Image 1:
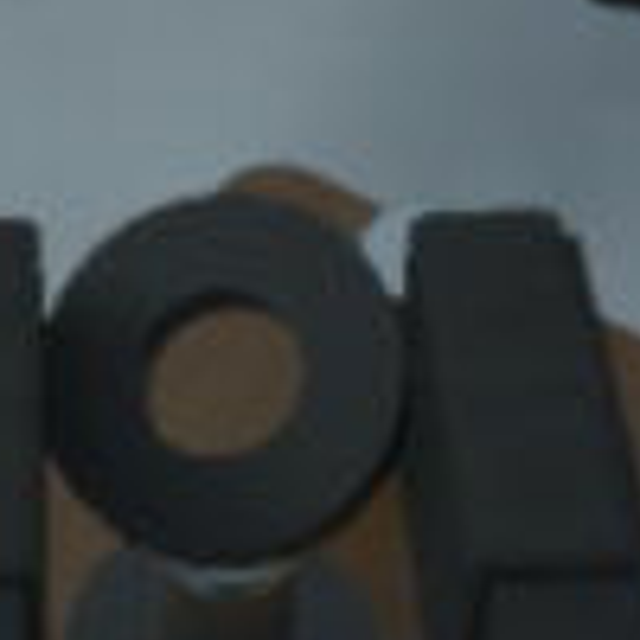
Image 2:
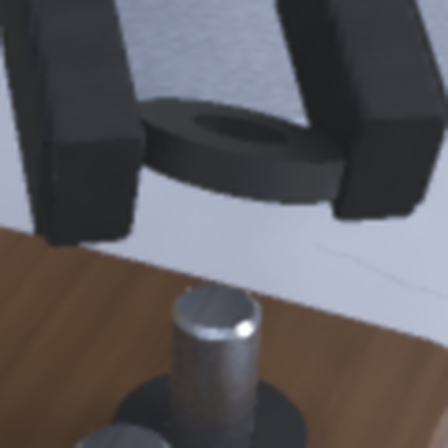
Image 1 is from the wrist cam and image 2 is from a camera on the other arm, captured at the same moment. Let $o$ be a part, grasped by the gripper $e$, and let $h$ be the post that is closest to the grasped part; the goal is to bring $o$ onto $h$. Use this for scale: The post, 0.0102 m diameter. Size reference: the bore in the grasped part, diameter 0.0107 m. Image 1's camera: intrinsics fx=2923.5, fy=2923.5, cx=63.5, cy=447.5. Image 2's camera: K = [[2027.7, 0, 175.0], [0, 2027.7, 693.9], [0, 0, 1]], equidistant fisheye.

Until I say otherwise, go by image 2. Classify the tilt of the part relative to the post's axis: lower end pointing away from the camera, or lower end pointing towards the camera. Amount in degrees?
20 degrees towards
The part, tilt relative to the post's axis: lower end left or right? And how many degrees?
9 degrees left
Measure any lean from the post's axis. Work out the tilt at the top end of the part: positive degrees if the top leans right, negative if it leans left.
+9°
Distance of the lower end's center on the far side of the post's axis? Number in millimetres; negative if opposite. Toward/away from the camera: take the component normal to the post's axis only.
0.5
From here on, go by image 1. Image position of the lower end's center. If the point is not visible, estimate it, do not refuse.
[231, 391]
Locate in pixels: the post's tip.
[230, 527]
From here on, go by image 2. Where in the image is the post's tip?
[217, 306]
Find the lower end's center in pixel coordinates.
[231, 170]
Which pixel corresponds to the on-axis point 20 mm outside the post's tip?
[226, 157]
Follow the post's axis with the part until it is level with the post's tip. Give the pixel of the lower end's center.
[222, 304]
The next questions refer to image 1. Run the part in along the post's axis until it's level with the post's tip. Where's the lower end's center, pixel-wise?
[220, 532]
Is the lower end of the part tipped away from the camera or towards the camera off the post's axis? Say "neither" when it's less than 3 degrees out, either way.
Away
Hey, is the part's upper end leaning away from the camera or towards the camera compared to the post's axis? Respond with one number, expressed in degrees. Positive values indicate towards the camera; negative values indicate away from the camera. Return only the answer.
18
